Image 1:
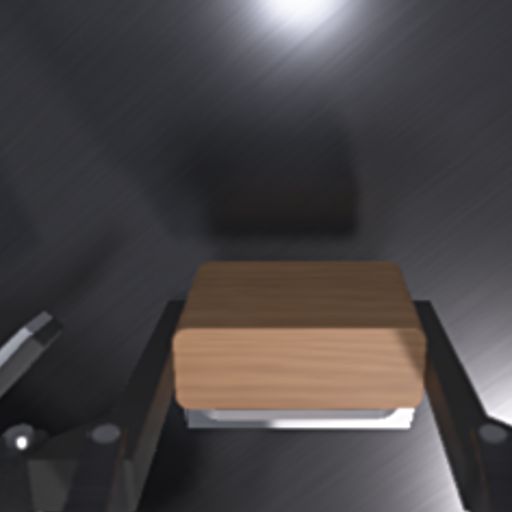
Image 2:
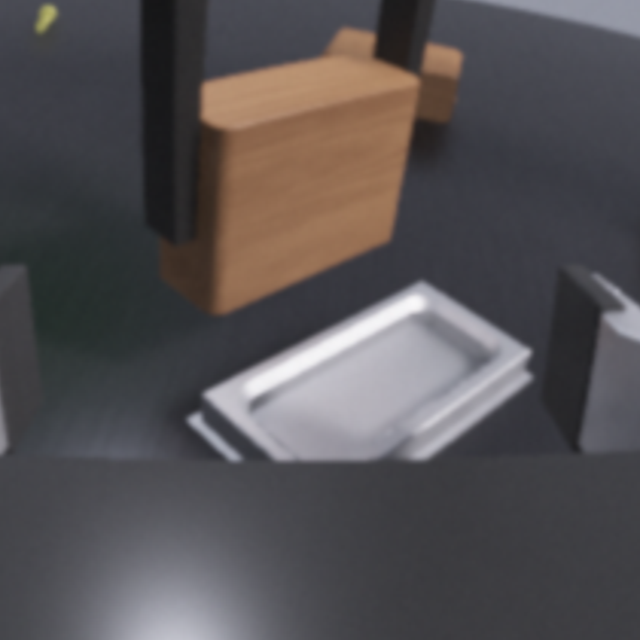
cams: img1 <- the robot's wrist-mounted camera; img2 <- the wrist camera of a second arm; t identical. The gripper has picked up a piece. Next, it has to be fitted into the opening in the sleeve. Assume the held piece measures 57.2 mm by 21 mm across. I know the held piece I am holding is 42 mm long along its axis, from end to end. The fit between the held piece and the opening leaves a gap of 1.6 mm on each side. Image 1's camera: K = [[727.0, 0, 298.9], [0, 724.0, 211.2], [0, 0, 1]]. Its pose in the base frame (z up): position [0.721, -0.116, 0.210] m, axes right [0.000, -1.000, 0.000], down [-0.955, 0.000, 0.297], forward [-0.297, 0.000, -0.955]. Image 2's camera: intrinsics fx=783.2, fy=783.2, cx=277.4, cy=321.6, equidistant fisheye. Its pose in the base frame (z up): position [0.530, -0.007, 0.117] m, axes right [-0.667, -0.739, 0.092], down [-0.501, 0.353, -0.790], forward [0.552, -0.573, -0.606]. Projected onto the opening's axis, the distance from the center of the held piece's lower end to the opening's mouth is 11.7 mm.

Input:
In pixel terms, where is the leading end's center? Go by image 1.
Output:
(299, 295)
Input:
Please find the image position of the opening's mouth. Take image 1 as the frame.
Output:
(298, 380)
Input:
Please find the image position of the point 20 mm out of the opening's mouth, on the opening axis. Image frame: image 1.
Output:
(298, 416)
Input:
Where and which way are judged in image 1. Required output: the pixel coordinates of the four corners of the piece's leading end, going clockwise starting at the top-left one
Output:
(196, 261), (402, 261), (399, 329), (199, 329)
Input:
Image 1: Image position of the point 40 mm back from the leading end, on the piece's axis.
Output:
(299, 366)
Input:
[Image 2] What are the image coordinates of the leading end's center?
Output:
(281, 253)
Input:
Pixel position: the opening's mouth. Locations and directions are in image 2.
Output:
(380, 371)
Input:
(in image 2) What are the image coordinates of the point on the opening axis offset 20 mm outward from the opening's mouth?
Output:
(397, 296)
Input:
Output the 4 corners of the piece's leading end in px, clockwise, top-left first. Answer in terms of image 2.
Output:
(152, 272), (335, 202), (395, 238), (211, 320)
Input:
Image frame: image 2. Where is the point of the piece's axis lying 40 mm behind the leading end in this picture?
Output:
(299, 91)
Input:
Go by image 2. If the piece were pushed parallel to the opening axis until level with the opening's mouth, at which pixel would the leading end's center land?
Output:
(276, 294)
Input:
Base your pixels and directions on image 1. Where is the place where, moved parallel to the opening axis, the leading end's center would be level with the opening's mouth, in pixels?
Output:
(299, 279)
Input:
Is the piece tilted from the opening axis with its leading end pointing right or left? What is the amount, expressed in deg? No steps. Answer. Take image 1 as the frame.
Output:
0°
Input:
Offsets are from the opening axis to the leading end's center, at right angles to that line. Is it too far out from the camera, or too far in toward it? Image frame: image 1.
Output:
Too far in toward the camera, 34 mm.
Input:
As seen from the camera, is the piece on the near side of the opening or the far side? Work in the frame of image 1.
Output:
near
